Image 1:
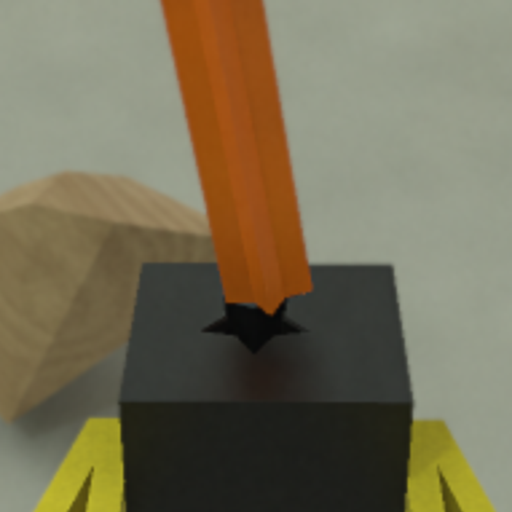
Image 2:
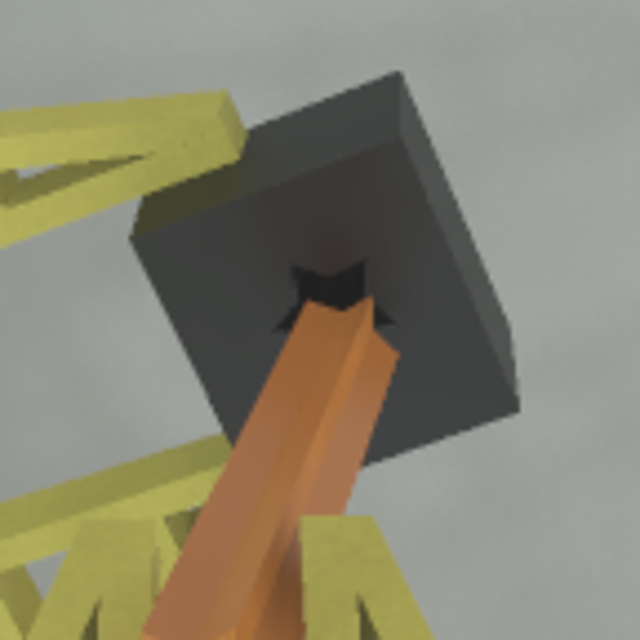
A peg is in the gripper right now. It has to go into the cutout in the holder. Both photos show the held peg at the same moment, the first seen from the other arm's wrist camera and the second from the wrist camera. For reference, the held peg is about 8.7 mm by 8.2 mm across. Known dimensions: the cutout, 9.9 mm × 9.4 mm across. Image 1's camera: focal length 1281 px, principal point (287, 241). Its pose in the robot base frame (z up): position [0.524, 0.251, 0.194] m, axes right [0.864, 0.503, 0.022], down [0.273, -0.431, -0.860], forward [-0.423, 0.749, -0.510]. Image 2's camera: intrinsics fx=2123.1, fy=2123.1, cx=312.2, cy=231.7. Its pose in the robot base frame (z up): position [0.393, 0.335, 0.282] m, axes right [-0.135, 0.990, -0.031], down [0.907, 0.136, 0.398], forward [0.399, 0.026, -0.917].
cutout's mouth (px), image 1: (255, 321)
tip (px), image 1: (269, 290)
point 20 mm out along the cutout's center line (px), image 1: (254, 142)
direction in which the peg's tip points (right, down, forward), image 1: [0.15, 0.82, 0.55]
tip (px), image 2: (345, 340)
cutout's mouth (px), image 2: (332, 311)
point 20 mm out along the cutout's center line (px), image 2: (325, 424)
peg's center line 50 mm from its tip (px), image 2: (233, 604)
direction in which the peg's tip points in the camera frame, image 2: [0.15, -0.27, 0.95]
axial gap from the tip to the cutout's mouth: 3 mm
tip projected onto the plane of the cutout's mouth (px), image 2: (346, 322)
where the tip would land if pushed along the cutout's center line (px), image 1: (269, 317)
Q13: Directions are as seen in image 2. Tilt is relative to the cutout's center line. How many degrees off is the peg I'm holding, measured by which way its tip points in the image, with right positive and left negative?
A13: 7°
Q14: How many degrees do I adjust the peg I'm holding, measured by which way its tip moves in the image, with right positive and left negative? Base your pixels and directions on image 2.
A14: -7°
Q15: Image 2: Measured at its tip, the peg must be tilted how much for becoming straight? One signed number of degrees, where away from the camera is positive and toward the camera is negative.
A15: -7°
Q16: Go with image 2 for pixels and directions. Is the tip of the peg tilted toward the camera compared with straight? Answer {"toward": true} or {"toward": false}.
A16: {"toward": false}
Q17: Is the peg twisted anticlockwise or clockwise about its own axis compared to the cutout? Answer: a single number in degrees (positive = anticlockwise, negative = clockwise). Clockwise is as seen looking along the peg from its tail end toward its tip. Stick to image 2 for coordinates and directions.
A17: +2
